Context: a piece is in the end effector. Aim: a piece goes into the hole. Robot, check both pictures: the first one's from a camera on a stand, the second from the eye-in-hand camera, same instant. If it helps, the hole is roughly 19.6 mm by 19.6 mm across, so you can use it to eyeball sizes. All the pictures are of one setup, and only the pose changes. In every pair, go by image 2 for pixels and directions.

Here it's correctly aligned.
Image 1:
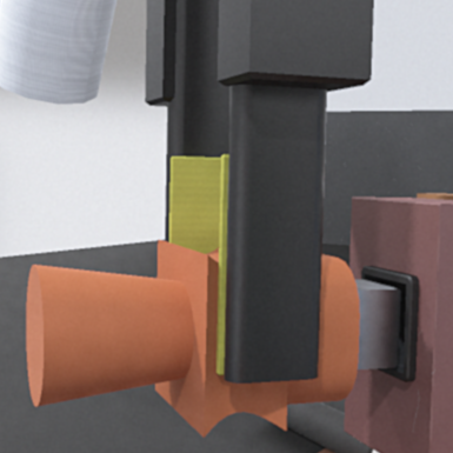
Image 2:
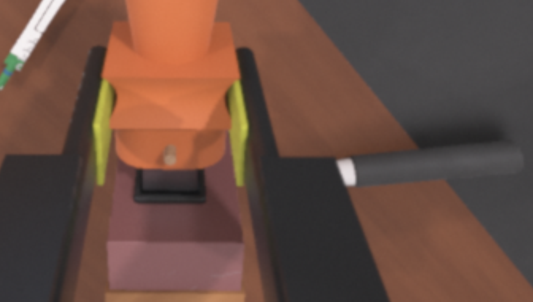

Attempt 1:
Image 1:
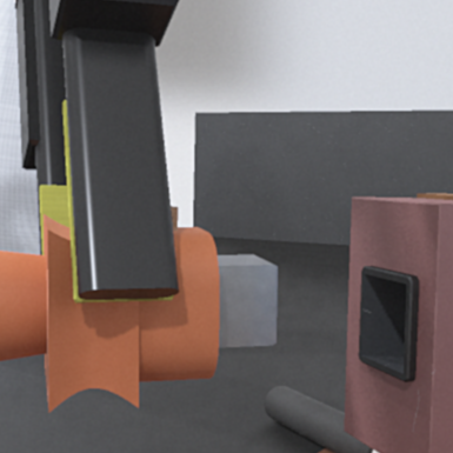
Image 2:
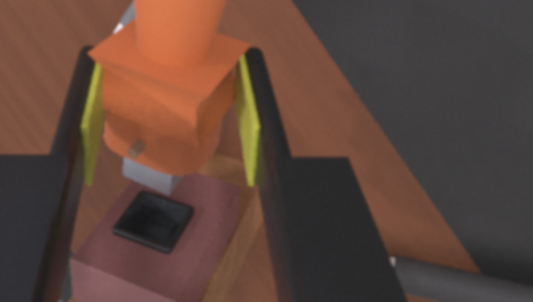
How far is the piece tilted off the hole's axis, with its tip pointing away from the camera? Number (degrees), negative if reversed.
2
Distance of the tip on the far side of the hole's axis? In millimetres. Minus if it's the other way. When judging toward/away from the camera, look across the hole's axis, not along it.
-6.7
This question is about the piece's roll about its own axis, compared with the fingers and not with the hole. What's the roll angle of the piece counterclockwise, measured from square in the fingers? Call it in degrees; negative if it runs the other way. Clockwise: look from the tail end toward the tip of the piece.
-26

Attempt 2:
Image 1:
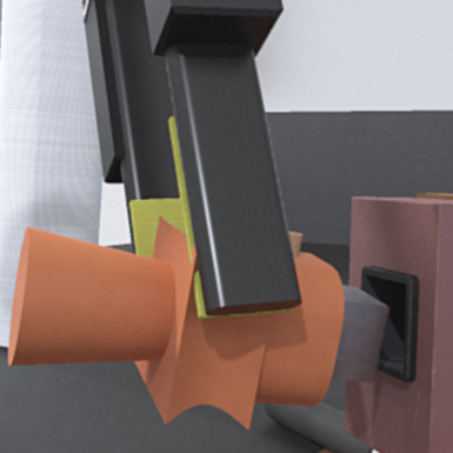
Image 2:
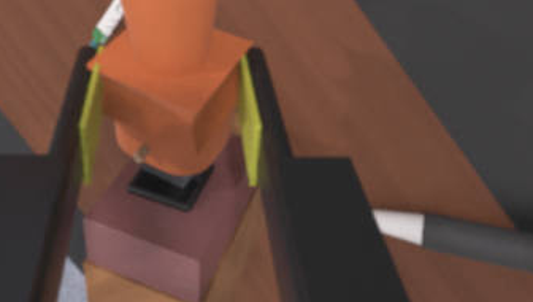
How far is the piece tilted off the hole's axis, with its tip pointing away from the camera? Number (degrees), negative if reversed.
8
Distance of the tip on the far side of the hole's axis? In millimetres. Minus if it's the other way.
2.3
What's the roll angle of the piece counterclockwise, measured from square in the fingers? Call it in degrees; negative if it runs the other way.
-31
